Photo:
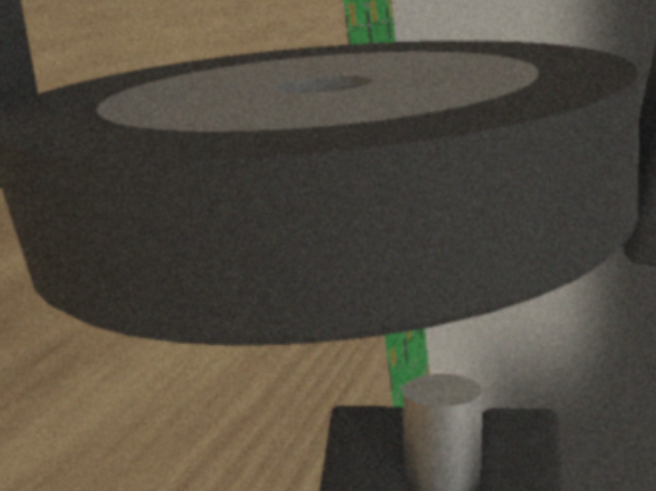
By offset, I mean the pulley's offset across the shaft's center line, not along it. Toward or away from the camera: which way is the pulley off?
Away from the camera
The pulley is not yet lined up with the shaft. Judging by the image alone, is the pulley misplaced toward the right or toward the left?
Toward the left
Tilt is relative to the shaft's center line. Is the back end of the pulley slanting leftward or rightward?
It slants leftward.
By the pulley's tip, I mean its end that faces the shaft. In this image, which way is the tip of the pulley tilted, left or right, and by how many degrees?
Right, 5 degrees
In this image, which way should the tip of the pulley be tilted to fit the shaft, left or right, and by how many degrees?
Left, 5 degrees
